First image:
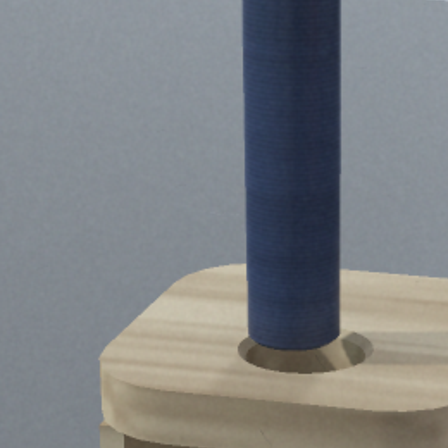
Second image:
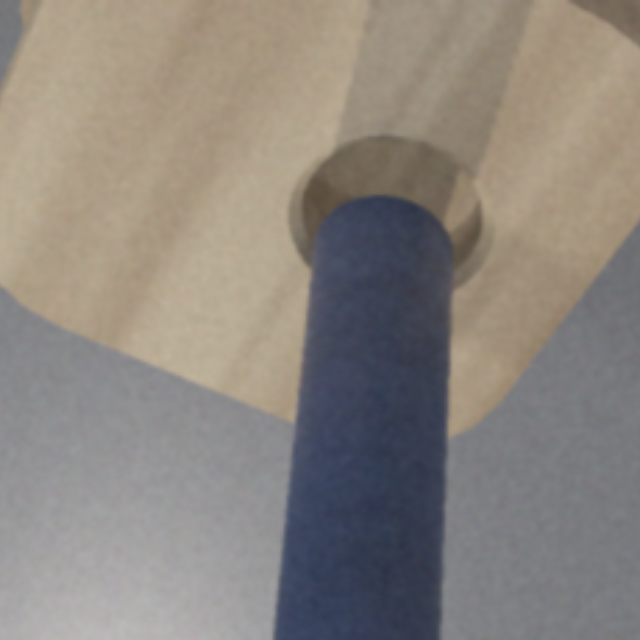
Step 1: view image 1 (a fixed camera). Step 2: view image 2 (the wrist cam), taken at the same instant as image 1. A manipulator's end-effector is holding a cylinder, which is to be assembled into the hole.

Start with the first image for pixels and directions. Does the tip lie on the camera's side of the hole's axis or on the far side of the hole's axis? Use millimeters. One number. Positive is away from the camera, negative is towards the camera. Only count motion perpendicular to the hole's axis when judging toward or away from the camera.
0

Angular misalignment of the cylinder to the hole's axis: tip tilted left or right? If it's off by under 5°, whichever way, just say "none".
none
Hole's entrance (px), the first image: (305, 348)
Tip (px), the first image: (294, 336)
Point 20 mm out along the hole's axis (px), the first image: (305, 193)
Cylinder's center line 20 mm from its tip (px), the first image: (293, 180)
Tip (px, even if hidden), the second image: (384, 249)
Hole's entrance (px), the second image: (391, 224)
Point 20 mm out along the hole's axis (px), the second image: (380, 391)
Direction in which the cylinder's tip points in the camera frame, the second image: [0.00, -0.79, 0.61]
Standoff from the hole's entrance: 2 mm
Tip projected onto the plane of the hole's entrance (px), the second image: (384, 237)
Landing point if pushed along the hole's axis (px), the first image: (294, 347)
